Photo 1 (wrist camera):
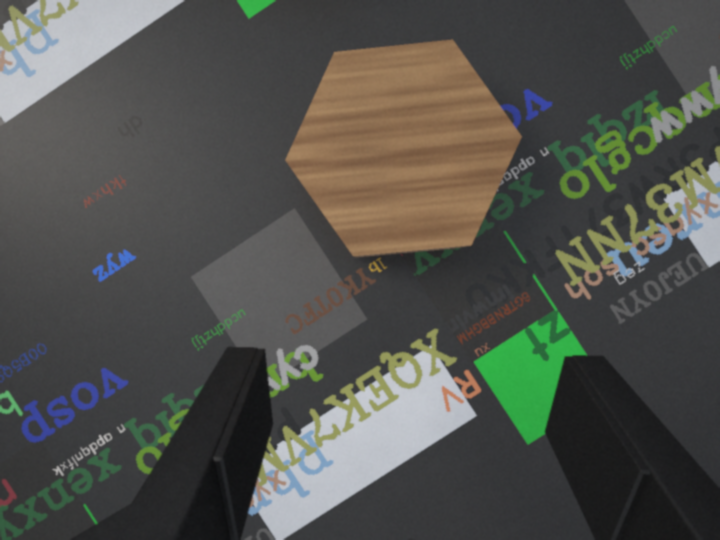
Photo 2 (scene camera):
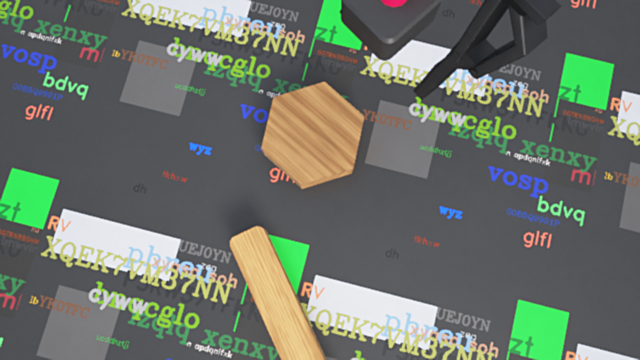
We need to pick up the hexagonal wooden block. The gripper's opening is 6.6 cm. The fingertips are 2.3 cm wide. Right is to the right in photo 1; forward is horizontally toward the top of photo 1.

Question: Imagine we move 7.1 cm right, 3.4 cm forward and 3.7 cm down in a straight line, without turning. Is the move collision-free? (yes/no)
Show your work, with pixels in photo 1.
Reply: Path of the gripper's tip: (410, 391) to (623, 251)
Height above the table: 7.7 cm to 4.0 cm
Nothing is in the way.
Answer: yes
